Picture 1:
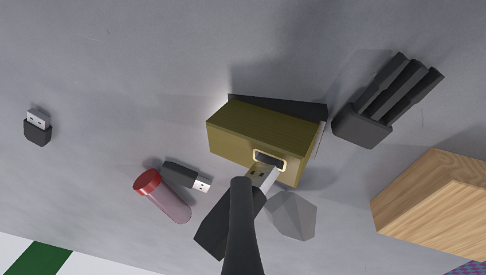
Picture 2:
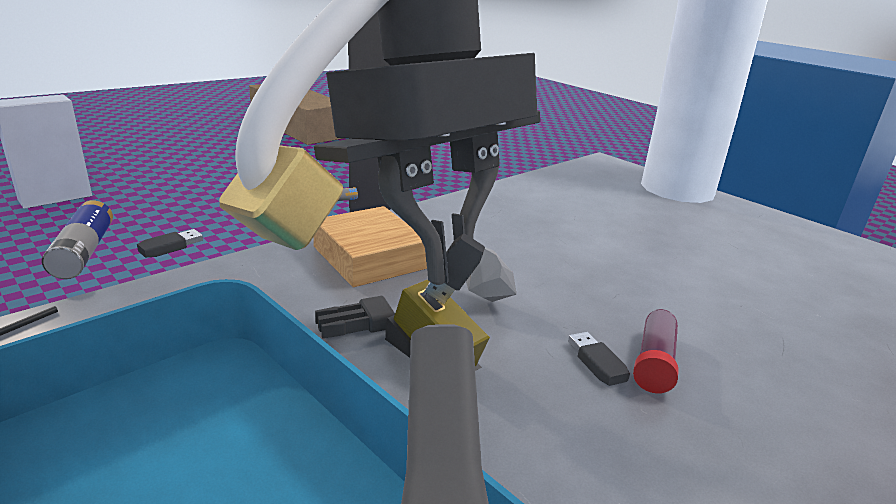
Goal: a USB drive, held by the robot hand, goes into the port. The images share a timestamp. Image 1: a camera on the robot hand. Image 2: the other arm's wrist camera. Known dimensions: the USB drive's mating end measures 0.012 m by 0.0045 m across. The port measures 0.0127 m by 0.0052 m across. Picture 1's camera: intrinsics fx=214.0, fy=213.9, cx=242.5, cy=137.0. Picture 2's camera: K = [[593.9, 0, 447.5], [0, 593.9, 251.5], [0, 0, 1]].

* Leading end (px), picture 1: [267, 167]
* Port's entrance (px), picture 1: [268, 160]
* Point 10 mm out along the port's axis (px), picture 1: [258, 177]
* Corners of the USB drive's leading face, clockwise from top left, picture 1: [254, 161], [275, 165], [280, 173], [259, 169]
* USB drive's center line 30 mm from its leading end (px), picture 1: [220, 229]
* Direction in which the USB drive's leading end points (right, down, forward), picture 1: [0.59, -0.65, 0.47]
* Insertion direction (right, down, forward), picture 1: [0.49, -0.58, 0.65]
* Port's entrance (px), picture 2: [431, 300]
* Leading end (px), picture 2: [435, 295]
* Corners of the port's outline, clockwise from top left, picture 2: [419, 293], [427, 290], [443, 307], [435, 310]
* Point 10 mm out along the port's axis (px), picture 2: [436, 286]
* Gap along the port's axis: 2.0 mm
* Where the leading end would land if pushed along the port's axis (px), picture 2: [434, 298]
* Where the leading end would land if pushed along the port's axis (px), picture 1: [269, 164]
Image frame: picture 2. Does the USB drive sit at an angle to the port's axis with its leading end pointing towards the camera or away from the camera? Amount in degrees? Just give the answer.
Towards, 4°
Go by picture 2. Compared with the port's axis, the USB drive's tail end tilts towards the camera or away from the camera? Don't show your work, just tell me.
Away
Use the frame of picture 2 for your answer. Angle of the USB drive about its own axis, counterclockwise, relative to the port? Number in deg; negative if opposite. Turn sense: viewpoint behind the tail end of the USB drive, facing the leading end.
31
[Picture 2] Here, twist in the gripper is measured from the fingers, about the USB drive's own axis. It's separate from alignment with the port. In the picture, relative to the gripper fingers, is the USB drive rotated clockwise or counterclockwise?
It's rotated counterclockwise.
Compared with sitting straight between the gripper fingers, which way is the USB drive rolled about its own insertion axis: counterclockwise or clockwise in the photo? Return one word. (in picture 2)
counterclockwise
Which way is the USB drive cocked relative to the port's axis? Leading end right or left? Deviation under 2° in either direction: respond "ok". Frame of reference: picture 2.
Left
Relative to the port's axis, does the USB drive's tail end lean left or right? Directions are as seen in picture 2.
Right
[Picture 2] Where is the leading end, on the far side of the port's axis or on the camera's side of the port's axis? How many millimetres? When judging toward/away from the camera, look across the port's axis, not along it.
Far side, 2.0 mm
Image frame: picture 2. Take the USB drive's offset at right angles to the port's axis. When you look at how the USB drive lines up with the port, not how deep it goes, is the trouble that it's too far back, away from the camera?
Yes
